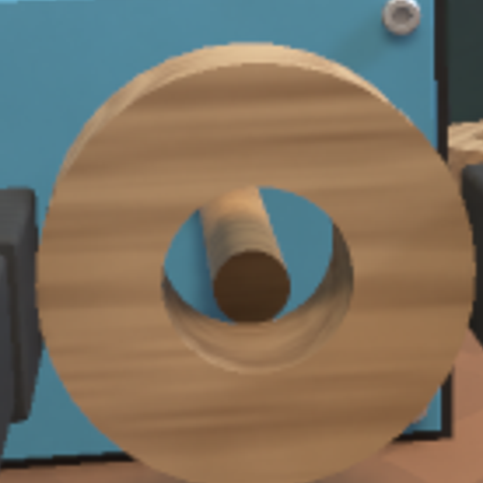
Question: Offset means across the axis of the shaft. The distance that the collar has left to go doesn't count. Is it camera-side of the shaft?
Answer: Yes.
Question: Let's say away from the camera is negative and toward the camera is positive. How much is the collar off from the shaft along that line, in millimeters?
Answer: +6.4 mm
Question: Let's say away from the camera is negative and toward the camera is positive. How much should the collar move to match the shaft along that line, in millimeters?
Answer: -6.4 mm
